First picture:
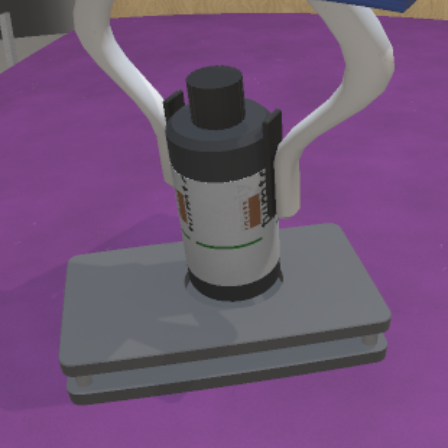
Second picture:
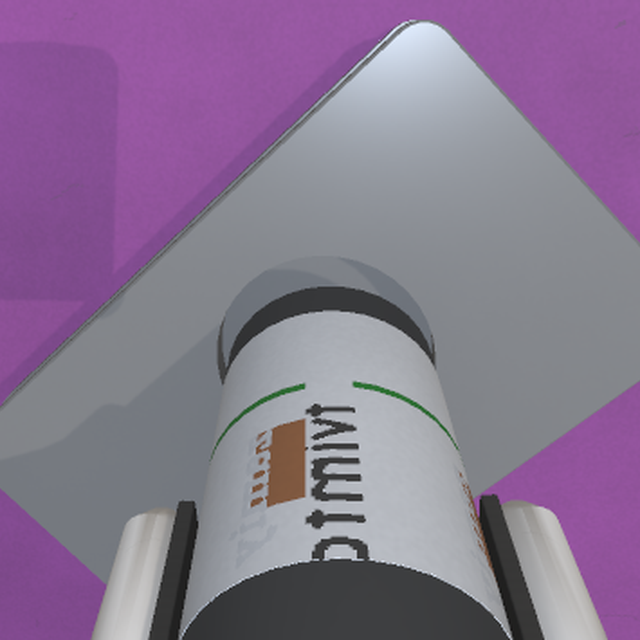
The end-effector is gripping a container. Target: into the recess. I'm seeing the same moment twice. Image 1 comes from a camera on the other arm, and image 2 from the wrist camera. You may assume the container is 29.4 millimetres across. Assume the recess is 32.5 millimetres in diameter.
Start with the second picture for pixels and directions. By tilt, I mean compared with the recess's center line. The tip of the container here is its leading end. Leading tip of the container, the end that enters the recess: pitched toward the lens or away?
Toward the lens
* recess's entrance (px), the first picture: [233, 278]
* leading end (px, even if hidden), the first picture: [234, 273]
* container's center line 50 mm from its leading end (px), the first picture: [220, 140]
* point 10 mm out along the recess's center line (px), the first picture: [232, 252]
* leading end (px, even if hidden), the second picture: [329, 368]
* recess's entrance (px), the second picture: [324, 359]
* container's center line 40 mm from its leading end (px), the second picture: [341, 621]
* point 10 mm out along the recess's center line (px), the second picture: [321, 393]
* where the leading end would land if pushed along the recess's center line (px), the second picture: [330, 361]
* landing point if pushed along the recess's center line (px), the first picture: [235, 279]
